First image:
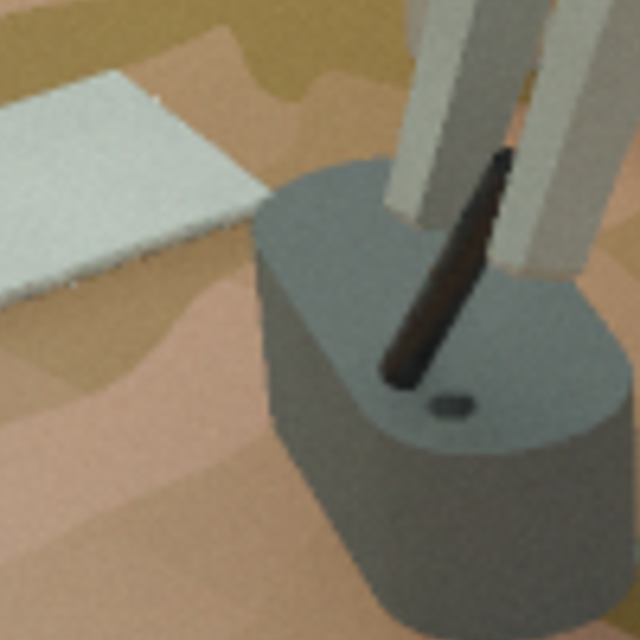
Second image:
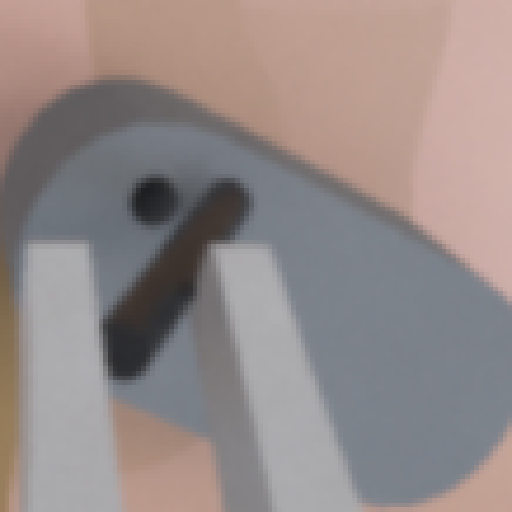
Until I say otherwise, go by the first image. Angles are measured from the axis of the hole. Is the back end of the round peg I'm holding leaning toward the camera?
Yes.

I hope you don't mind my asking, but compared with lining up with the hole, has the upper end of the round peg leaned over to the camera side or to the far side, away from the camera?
Camera side

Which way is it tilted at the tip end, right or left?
left

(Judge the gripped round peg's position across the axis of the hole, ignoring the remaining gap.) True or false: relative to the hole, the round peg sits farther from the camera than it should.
True

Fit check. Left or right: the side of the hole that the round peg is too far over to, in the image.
Left

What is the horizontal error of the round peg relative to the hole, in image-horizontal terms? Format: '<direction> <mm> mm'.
left 4.4 mm

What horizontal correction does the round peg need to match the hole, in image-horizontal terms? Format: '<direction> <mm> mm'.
right 4.4 mm
